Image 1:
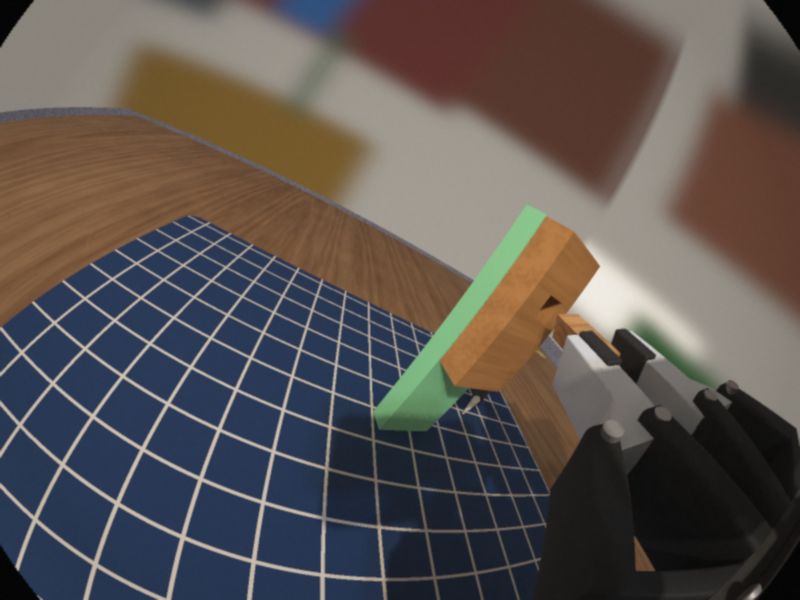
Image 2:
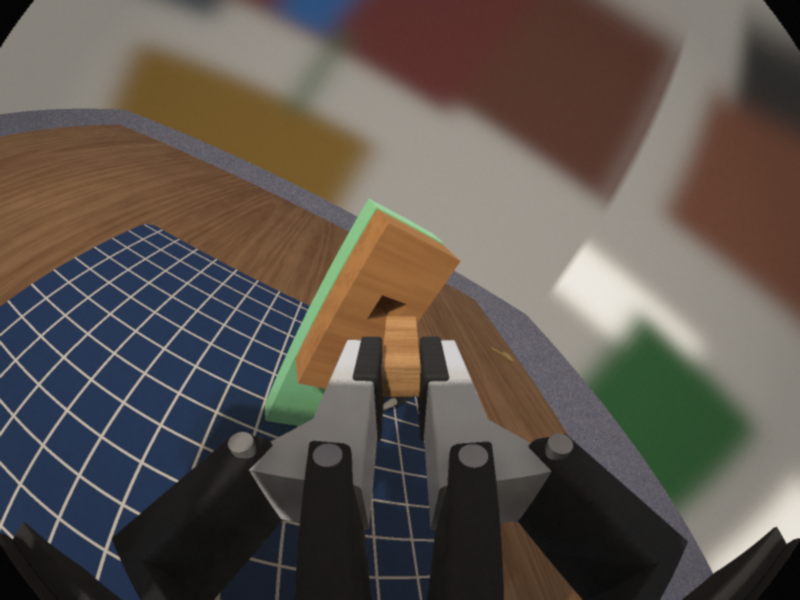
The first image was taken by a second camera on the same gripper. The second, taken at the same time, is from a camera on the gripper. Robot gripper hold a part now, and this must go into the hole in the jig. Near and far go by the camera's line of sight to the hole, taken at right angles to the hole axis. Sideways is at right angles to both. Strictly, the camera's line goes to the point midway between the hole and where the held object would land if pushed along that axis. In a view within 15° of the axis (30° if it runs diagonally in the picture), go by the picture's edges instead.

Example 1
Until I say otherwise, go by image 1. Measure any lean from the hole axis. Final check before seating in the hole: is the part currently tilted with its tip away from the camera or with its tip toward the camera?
It is tilted with its tip 22° away from the camera.

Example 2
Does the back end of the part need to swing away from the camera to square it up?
Yes

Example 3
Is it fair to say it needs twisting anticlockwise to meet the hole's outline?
No

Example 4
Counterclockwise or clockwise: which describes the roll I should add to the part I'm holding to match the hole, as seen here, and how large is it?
Clockwise, 31°.

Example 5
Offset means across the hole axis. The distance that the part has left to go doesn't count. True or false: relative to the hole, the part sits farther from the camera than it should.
True
